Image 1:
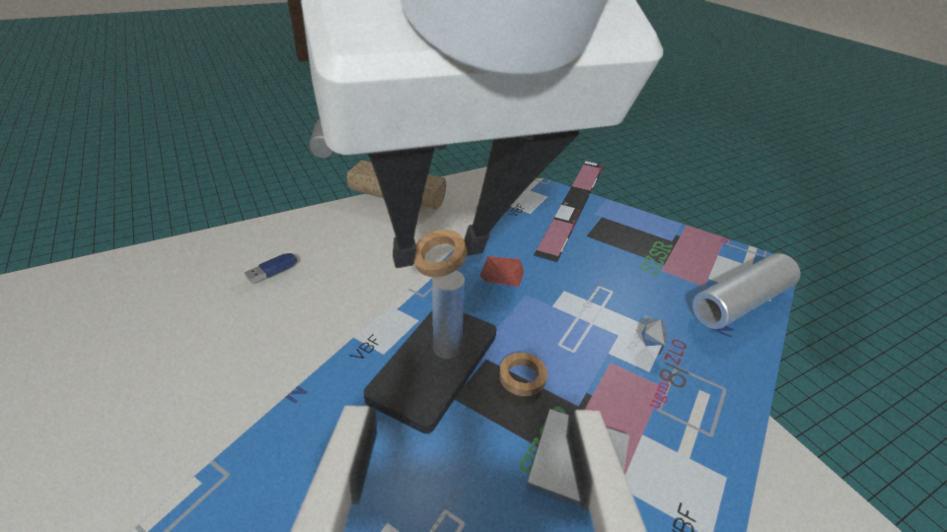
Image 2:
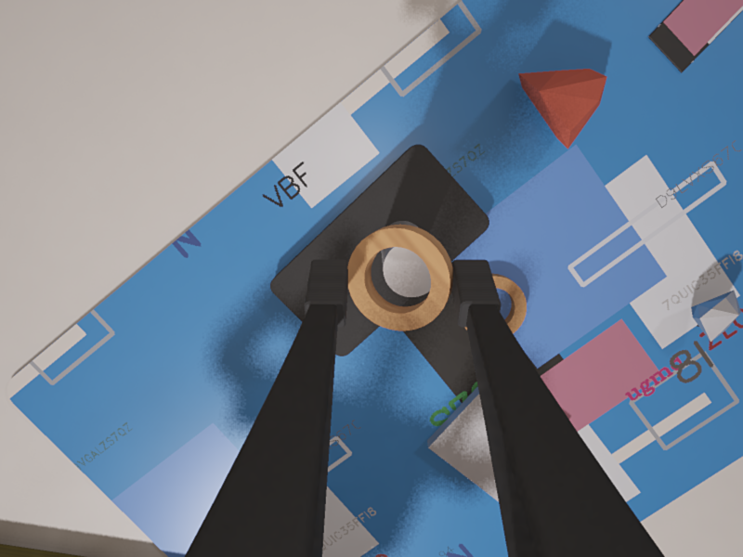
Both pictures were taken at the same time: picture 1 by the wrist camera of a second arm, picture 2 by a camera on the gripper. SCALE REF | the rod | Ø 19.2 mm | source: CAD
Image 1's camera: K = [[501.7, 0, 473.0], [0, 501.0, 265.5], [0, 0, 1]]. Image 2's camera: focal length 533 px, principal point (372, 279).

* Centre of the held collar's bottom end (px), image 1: (441, 256)
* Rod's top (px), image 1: (448, 279)
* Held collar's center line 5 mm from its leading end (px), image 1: (438, 250)
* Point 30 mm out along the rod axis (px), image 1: (449, 238)
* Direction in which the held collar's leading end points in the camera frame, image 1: [0.23, 0.65, 0.73]
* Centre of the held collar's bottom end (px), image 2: (402, 275)
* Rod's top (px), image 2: (412, 269)
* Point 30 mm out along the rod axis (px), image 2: (419, 290)
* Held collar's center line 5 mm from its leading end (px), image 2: (398, 279)
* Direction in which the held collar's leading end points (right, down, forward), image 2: [0.30, -0.26, 0.92]
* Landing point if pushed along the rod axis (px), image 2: (399, 264)
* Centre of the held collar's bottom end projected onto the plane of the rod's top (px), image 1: (441, 279)
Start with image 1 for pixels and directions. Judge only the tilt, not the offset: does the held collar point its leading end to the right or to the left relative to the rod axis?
Right
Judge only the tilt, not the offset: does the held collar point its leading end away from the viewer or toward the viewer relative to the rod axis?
Away
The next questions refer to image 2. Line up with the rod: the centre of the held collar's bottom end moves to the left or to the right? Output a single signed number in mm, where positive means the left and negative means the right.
-4.1
